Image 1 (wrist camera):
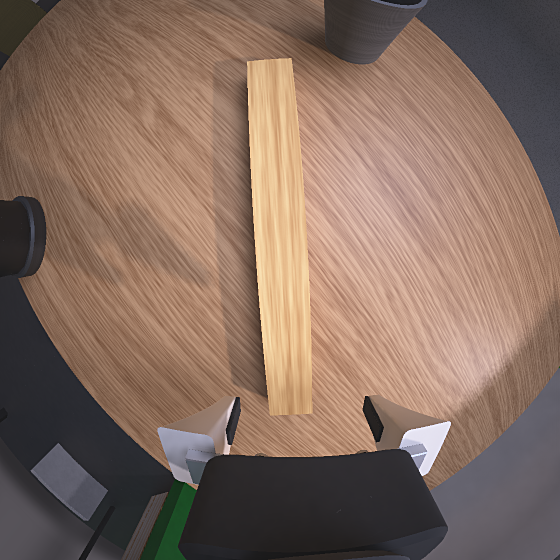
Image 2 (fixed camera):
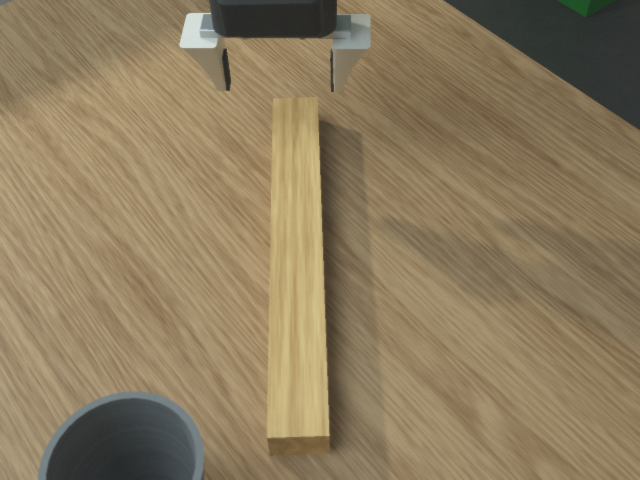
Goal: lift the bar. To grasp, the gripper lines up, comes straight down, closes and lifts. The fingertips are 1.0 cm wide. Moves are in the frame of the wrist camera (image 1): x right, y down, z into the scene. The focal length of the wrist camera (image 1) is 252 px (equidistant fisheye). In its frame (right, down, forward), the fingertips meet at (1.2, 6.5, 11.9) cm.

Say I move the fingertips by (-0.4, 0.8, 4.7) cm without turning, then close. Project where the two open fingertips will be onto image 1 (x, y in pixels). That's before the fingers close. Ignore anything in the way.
(244, 383) and (336, 384)

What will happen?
The fingers miss it, and close on air.
